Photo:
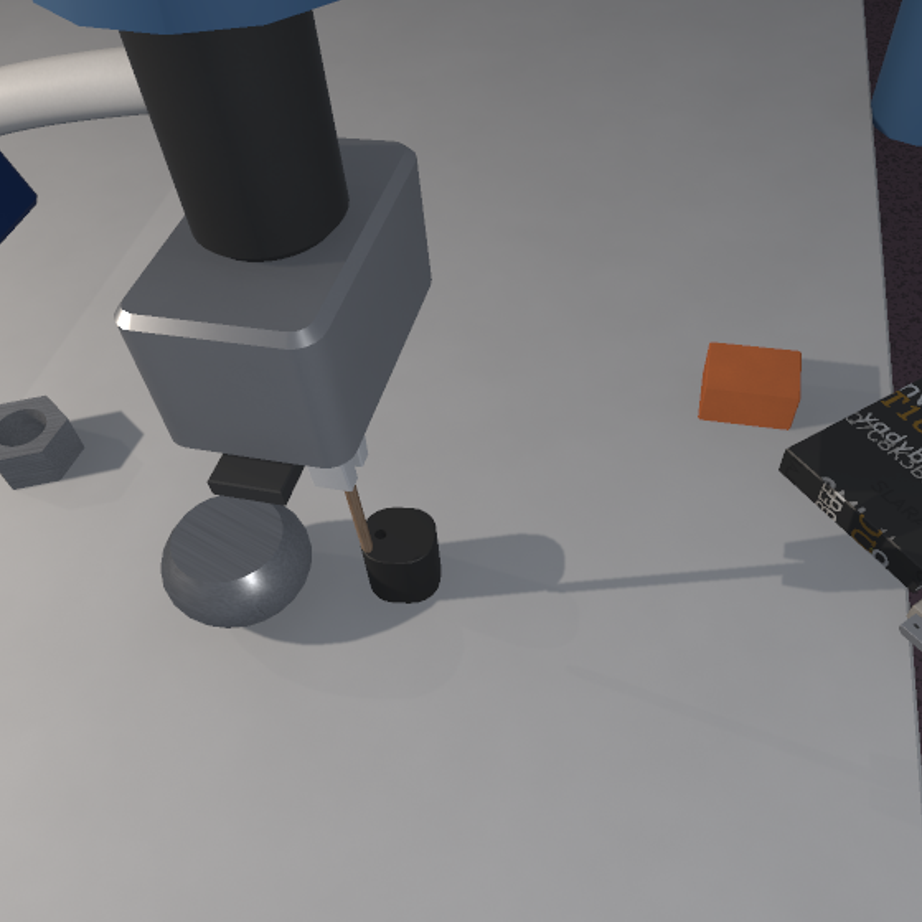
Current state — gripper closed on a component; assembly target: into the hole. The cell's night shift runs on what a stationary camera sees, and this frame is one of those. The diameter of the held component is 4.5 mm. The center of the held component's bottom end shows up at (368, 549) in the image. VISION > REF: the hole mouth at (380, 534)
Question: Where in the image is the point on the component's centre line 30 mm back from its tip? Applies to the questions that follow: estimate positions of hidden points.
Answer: (353, 501)
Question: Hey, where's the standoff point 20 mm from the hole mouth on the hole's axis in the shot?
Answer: (373, 502)
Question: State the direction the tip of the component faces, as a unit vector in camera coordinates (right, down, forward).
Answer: [0.09, 0.56, 0.82]
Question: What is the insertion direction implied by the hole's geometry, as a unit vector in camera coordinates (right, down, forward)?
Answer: [0.06, 0.58, 0.81]
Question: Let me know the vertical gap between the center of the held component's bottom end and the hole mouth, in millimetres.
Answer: 10 mm
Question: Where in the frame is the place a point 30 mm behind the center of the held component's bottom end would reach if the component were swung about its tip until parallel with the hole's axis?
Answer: (356, 499)
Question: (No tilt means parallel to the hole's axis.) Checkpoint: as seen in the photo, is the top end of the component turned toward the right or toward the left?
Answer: left
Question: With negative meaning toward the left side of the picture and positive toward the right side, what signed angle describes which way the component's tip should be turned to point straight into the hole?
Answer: -2°
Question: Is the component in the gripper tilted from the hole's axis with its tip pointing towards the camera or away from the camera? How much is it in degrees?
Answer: Away, 1 degree
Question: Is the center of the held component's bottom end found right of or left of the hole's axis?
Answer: Left
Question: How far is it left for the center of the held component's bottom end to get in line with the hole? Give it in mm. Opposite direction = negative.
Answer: -6
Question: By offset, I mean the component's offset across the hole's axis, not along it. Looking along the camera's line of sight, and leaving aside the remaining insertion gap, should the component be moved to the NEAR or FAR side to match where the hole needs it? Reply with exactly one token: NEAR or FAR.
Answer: FAR
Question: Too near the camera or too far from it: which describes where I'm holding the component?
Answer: Too near the camera.
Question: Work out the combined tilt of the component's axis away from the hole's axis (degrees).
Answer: 2 degrees
